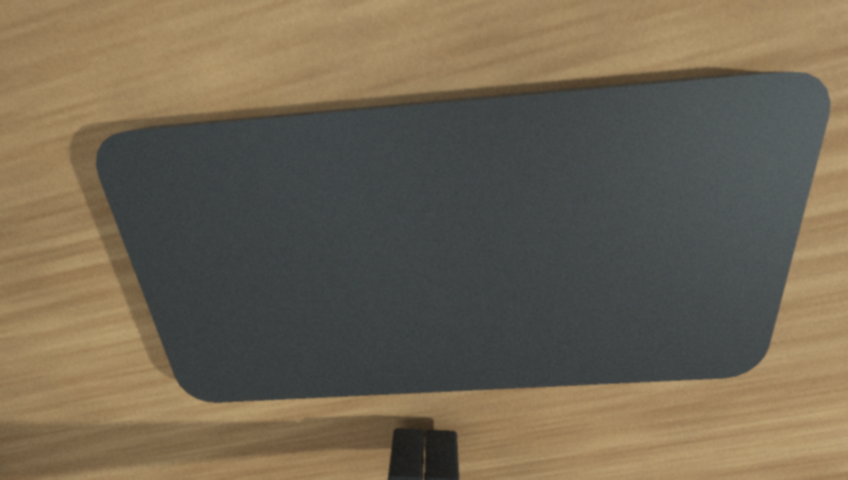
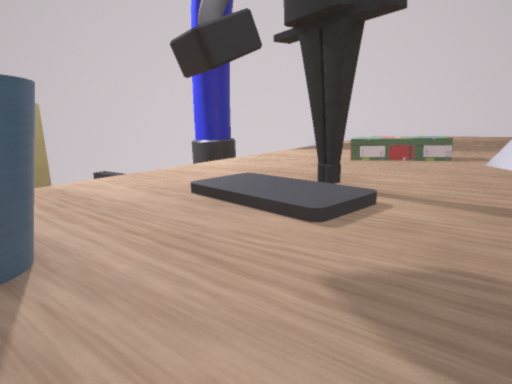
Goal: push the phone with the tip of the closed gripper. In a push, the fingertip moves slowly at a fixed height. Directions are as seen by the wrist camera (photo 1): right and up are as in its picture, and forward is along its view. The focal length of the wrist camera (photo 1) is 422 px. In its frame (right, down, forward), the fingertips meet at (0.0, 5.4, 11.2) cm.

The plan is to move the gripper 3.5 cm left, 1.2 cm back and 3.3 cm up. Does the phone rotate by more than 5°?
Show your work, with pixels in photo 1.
The push goes from (424, 443) to (278, 329).
In photo 1, it goes mostly left.
The center of mass is at (452, 258).
The push's line passes below the center of mass.
Pushing left, below the center of mass, turns it clockwise.
Answer: Yes.
